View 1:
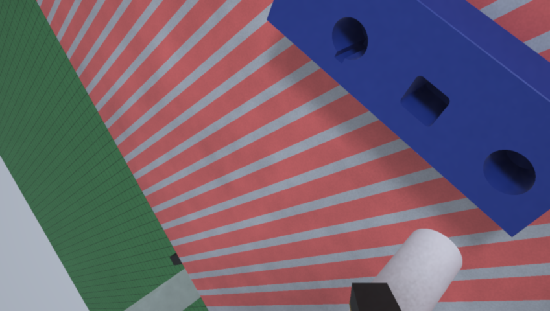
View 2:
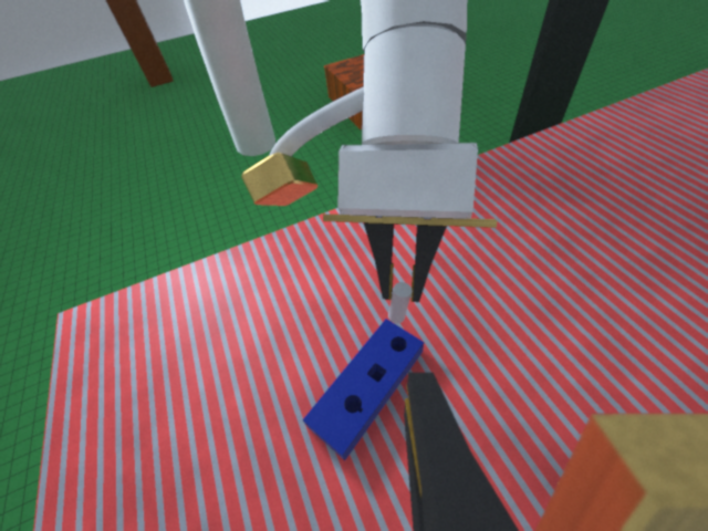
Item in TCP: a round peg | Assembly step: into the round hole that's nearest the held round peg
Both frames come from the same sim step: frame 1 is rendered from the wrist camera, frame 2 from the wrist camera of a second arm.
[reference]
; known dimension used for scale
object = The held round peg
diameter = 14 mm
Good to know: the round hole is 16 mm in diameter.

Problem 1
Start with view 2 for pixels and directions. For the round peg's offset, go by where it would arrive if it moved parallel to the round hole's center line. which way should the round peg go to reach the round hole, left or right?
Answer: right
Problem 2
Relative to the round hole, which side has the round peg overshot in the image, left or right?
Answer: Left
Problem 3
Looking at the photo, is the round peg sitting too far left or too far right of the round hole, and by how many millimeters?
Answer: Too far left, 2 mm
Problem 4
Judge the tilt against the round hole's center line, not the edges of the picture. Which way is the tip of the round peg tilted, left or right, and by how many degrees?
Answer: Left, 6 degrees
